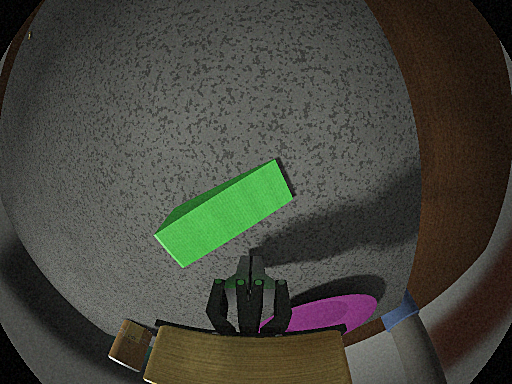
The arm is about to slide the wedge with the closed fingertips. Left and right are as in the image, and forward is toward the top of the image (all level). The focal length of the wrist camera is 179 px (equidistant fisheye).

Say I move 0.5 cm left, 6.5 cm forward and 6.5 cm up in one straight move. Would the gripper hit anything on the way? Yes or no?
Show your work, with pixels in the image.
Path of the gripper's tip: [251, 265] to [225, 277]
Height above the table: 0.6 cm to 7.1 cm
Nothing is in the way.
Answer: No
